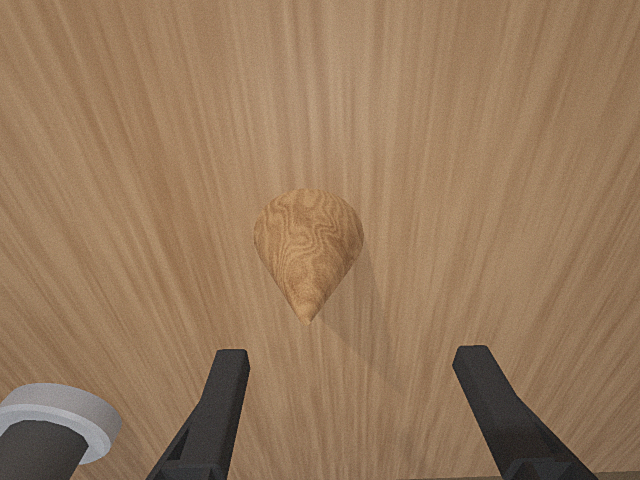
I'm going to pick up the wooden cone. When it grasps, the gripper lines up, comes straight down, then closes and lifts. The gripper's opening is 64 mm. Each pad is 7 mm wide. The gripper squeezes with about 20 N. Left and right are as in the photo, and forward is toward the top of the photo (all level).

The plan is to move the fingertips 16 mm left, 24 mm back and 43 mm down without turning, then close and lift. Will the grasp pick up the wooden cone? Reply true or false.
false

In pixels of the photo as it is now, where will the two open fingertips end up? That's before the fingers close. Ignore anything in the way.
(237, 316) and (372, 314)

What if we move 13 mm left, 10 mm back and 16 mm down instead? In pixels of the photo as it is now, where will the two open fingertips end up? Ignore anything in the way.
(226, 340) and (396, 337)

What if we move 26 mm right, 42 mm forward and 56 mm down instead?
(327, 171) and (485, 169)

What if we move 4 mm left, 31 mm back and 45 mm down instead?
(265, 322) and (395, 320)

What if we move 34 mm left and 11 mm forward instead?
(129, 335) and (348, 332)

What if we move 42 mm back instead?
(262, 431) and (429, 428)

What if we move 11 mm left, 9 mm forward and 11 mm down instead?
(218, 312) and (414, 309)

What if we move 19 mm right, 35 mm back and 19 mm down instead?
(312, 374) and (461, 371)
